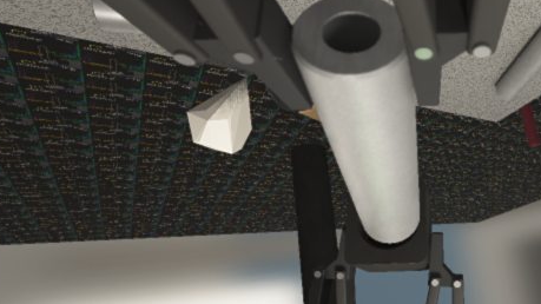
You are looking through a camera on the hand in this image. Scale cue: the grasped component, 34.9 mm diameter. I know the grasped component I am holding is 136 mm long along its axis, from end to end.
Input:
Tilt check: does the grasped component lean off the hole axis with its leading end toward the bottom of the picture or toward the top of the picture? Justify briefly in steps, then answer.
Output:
Leading end at (390, 215)
50 mm back along its center line: (382, 176)
If it were straight, that would be at (372, 191)
The difference has a component of 16.2 px toward the top of the picture
At about 1.95 px/mm, that's 16.2 / 1.95 = 8.3 mm
Its rear end leans asin(8.3 / 50) = 10° that way, so its leading end points toward the bottom of the picture
So: Down

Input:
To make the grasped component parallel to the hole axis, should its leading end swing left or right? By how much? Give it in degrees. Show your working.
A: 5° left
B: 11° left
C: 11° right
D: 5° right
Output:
Leading end at (390, 215)
50 mm back along its center line: (382, 176)
If it were straight, that would be at (372, 191)
The difference has a component of 8.3 px right
At about 2.05 px/mm, that's 8.3 / 2.05 = 4.0 mm
Its rear end leans asin(4.0 / 50) = 5° that way, so its leading end points left
So: D

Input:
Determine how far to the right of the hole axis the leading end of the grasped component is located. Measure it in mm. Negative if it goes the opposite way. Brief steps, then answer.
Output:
Leading end at (390, 215), hole at (388, 218)
Gap along the axis ≈ 13.5 mm
Pushed straight in, it lands at (394, 220)
Its miss has a component of 6.5 px right
Scale that way ≈ 1.56 px/mm
Offset = 6.5 / 1.56 = 4.2 mm
So: 4.2

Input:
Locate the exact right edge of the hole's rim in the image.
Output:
(416, 218)

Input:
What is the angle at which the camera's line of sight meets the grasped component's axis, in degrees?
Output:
24°

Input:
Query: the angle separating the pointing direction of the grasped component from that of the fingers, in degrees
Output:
11°

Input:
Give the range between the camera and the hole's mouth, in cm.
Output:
25.3 cm

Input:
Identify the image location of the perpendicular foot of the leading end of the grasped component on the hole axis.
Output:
(384, 212)
